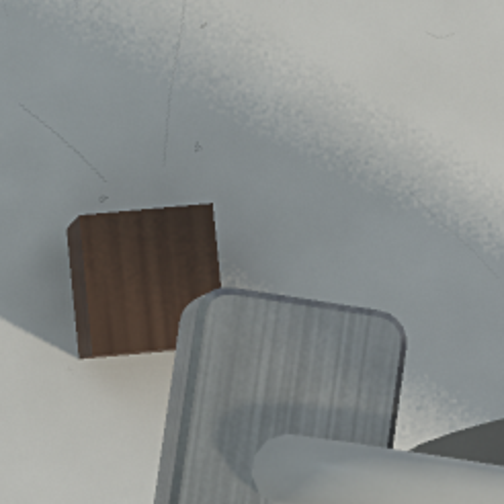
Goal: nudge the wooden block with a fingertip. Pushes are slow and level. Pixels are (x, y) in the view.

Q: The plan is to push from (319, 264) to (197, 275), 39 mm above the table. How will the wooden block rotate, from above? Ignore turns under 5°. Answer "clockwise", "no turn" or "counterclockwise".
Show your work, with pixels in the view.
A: In the view, it goes mostly left.
The center of mass is at (143, 283). Projected to the push's height, it's at (149, 281).
The push's line passes through the center of mass.
Pushing left, through the center of mass, slides it with almost no turn.
Answer: no turn
